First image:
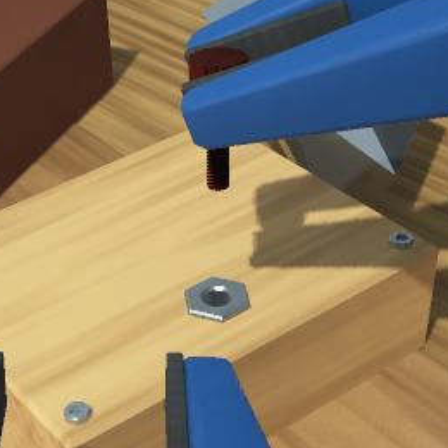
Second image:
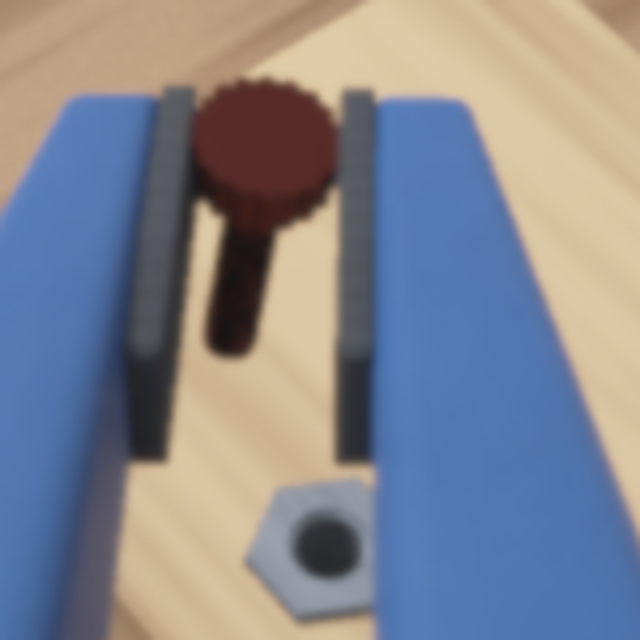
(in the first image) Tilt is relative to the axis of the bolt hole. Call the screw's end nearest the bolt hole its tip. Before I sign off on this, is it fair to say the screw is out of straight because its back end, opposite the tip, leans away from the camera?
Yes
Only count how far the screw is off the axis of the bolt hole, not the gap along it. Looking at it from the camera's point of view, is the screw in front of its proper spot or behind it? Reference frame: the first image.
front
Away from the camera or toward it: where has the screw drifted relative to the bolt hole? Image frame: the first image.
Toward it
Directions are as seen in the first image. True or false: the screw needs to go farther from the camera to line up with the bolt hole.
True
